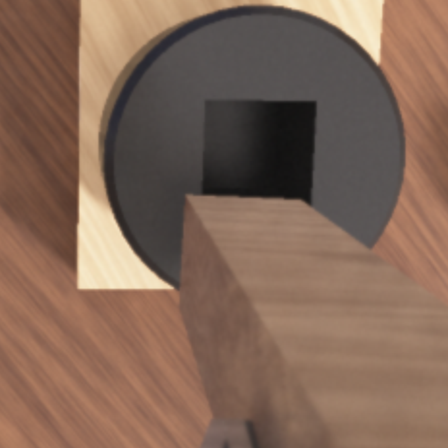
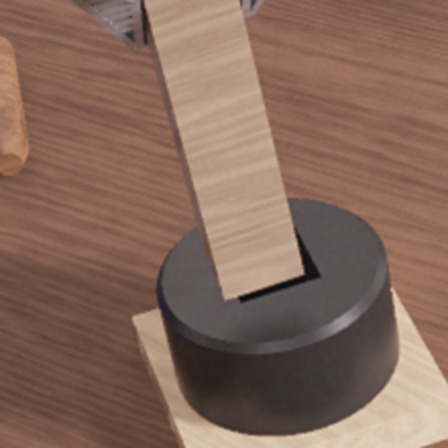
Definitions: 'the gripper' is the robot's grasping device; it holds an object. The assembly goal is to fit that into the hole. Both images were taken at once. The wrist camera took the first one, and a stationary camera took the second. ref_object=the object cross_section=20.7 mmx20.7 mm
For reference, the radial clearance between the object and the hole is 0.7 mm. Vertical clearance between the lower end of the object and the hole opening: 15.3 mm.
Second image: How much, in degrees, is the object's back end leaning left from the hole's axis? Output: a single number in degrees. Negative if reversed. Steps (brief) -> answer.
Tip at (254, 264)
50 mm back along its center line: (214, 107)
If it were straight, that would be at (221, 105)
The difference has a component of 7.7 px left
At about 4.23 px/mm, that's 7.7 / 4.23 = 1.8 mm
Its back end leans asin(1.8 / 50) = 2° that way, so its tip points right
=> +2
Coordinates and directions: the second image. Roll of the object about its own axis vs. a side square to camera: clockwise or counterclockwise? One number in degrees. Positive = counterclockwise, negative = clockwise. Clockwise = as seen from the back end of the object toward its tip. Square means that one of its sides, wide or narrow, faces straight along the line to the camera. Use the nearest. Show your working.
Across its tip, its midline runs from (217, 276) to (290, 252)
Square to the camera, that would run from (216, 273) to (291, 254)
So it's rolled about 6° counterclockwise
=> +6
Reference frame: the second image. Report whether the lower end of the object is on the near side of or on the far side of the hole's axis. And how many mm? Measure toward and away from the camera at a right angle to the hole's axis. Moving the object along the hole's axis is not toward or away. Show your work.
The second image: tip at (254, 264), hole at (268, 265)
The first image: tip at (238, 253), hole at (258, 156)
Let g be the gap along the axis, d the offset away from the second image's camera, and s the offset to the right in the second image
s ≈ -3.7 mm
In the second image it looks 1.0 mm out along the axis: 0.76 g + 0.65 d = 1.0
In the first image it looks 17.0 mm across the axis (down is positive): -0.96 d - 0.3 s = 17.0
Solving: g = 15.5 mm, d = -16.6 mm
=> Near side, 16.6 mm
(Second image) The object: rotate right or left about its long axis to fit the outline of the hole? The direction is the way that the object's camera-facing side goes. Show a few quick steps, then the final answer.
Across its tip, its midline runs from (217, 276) to (290, 252)
Matched to the hole, that would run from (217, 276) to (290, 251)
So it's rolled about 2° left
=> Right
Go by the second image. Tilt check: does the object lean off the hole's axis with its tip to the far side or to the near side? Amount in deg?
0°
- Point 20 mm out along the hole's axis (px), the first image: (284, 170)
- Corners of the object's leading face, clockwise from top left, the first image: (188, 198), (295, 203), (287, 306), (182, 302)
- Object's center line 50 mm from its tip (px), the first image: (306, 349)
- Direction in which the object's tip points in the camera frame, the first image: [-0.01, -0.16, 0.99]
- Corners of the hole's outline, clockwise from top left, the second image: (216, 253), (295, 227), (322, 277), (240, 303)
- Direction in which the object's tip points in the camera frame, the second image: [0.21, 0.75, 0.63]
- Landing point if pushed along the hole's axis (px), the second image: (263, 309)
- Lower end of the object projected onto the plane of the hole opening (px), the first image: (223, 235)
